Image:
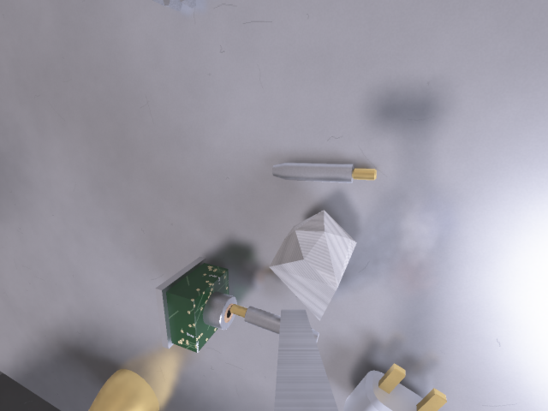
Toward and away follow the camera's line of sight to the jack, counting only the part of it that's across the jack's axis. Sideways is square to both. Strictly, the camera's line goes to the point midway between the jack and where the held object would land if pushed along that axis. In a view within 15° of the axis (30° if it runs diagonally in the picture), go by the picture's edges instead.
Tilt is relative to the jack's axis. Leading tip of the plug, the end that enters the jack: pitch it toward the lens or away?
Away
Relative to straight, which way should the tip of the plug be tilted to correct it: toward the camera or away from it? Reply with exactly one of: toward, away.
away
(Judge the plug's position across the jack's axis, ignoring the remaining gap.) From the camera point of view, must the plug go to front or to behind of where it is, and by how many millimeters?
To behind, 5 mm
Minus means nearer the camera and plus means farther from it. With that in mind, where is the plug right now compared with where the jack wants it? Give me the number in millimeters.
-5 mm
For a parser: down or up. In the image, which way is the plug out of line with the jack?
up
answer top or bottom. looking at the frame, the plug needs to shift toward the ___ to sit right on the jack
bottom
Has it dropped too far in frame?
No
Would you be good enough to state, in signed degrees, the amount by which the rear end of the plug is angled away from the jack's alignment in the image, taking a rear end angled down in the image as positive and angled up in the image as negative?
+3°
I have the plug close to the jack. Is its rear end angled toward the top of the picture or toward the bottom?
Bottom
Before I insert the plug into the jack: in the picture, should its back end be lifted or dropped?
Lifted
